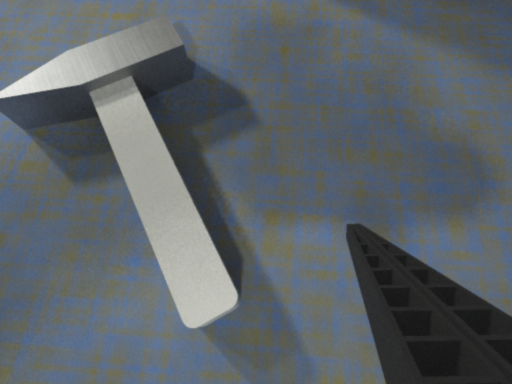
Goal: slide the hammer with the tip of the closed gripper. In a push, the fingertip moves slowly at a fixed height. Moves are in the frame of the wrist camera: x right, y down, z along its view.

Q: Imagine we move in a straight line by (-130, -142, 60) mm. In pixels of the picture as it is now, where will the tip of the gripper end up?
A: (139, 15)

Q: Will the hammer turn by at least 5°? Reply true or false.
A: true

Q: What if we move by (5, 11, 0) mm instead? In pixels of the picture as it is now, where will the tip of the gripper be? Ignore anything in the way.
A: (363, 252)
